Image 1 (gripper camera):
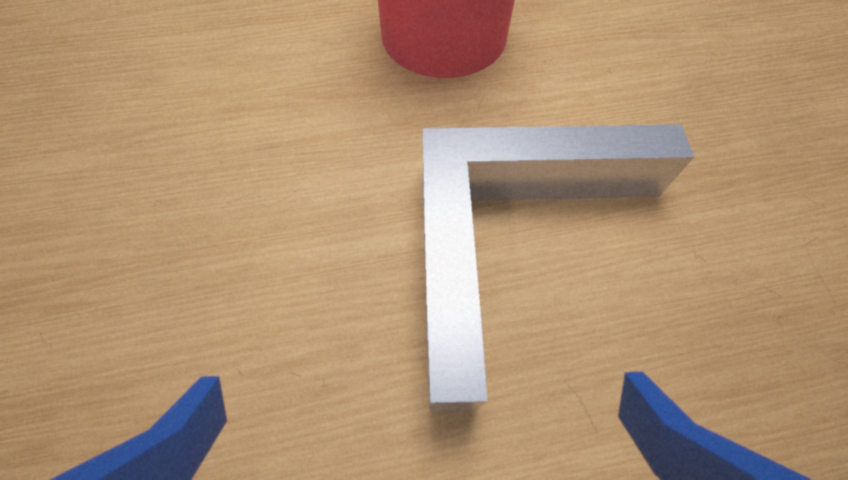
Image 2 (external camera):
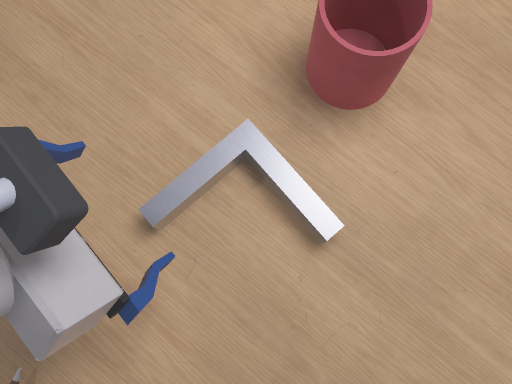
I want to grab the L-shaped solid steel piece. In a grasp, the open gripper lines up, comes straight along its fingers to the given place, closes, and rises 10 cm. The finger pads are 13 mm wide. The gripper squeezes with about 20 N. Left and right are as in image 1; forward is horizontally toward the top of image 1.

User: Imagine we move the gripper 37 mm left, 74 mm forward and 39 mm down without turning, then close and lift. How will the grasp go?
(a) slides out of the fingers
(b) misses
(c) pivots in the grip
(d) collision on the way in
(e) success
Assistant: d

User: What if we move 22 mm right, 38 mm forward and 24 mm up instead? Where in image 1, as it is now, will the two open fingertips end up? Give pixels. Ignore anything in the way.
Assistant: (308, 212) and (721, 208)

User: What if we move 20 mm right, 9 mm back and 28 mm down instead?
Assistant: (326, 442) and (657, 438)
